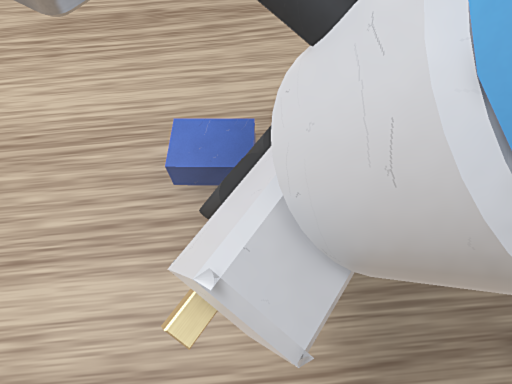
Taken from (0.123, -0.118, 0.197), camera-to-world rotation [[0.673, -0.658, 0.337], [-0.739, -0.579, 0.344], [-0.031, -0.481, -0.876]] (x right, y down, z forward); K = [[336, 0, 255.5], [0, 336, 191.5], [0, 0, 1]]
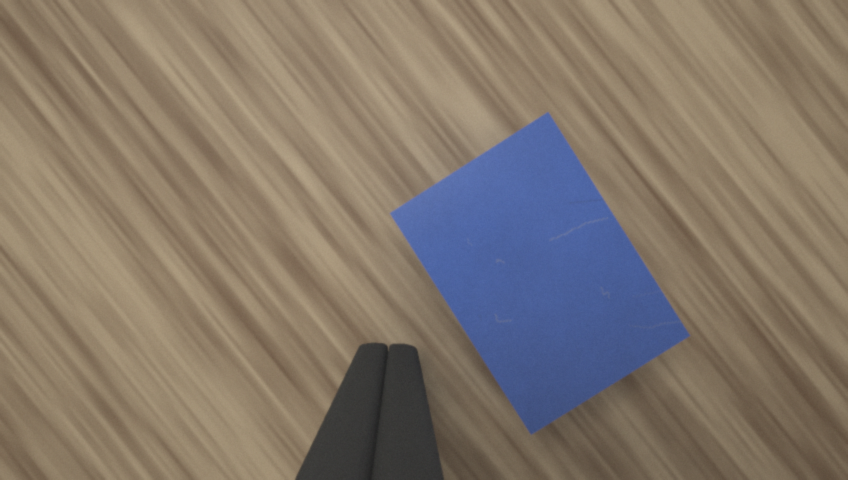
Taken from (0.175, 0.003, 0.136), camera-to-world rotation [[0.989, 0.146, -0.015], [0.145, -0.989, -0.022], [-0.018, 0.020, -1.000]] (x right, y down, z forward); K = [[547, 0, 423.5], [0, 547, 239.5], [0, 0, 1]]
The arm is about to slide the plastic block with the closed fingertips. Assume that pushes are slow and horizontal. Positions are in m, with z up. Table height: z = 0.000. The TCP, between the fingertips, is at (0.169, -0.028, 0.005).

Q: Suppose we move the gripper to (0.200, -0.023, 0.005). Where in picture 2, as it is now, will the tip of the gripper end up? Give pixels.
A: (522, 352)

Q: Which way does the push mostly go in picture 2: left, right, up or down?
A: right

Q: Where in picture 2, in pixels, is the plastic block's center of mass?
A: (529, 270)

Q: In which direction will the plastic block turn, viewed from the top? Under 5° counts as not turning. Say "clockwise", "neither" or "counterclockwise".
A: counterclockwise
